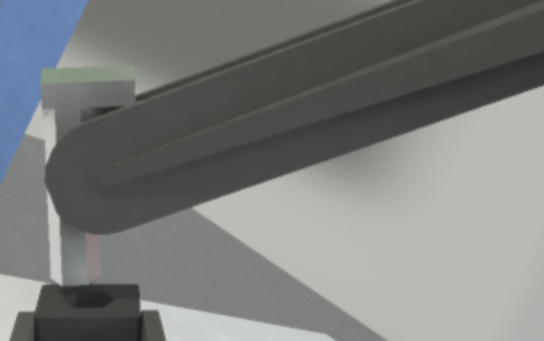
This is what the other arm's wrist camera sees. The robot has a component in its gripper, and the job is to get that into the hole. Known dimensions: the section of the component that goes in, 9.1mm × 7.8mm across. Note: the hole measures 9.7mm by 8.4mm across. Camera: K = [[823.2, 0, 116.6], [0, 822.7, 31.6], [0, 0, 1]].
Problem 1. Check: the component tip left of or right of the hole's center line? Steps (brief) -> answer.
Tip at (76, 280), hole at (89, 299)
Gap along the axis ≈ 2.2 mm
Pushed straight in, it lands at (76, 292)
Its miss has a component of 12.9 px left
Scale that way ≈ 5.56 px/mm
Offset = 12.9 / 5.56 = 2.3 mm
So: left

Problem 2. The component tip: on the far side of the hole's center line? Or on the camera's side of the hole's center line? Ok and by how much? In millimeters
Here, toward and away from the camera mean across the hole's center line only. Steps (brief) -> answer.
Tip at (76, 280), hole at (89, 299)
Gap along the axis ≈ 2.2 mm
Pushed straight in, it lands at (76, 292)
Its miss has a component of 7.5 px away from the camera
Scale that way ≈ 1.93 px/mm
Offset = 7.5 / 1.93 = 3.9 mm
So: far side, 3.9 mm

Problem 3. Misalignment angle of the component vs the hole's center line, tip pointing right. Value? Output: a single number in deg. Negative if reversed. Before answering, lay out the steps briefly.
Tip at (76, 280)
30 mm back along its center line: (69, 117)
If it were straight, that would be at (75, 116)
The difference has a component of 6.0 px left
At about 5.53 px/mm, that's 6.0 / 5.53 = 1.1 mm
Its rear end leans asin(1.1 / 30) = 2° that way, so its tip points right
So: 2

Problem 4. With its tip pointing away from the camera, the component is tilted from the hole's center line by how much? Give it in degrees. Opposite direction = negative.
1
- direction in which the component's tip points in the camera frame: [0.04, 1.00, 0.05]
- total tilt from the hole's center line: 2°
